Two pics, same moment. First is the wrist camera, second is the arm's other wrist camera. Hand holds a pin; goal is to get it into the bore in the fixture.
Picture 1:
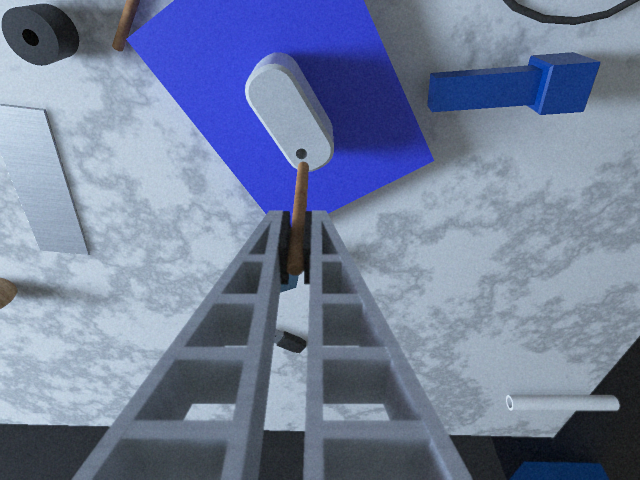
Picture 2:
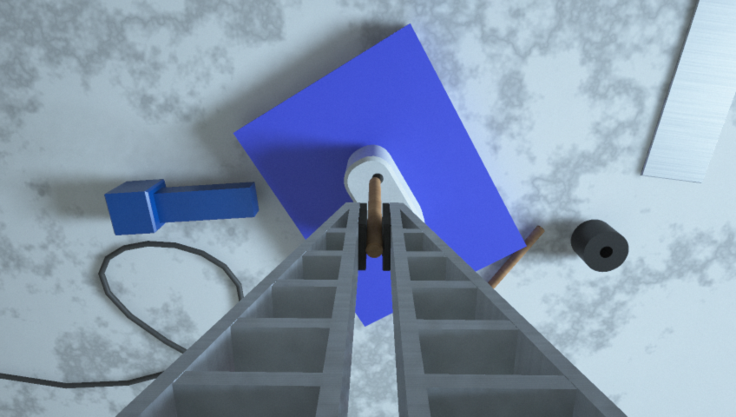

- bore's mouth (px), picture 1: [301, 153]
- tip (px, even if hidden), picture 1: [303, 166]
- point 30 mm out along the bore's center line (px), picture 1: [298, 183]
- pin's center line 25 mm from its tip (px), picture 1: [301, 193]
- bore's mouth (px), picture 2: [377, 178]
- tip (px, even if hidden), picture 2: [374, 182]
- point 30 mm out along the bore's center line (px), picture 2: [377, 199]
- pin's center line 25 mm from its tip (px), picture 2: [374, 200]
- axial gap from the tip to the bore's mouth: 11 mm
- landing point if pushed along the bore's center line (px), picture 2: [374, 175]
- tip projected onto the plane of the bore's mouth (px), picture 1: [304, 156]
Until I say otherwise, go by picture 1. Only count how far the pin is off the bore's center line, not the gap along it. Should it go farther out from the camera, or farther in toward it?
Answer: Farther in toward the camera, 1 mm.
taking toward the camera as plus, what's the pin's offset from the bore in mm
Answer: -1 mm
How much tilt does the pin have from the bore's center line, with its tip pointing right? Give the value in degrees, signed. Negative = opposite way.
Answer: 0
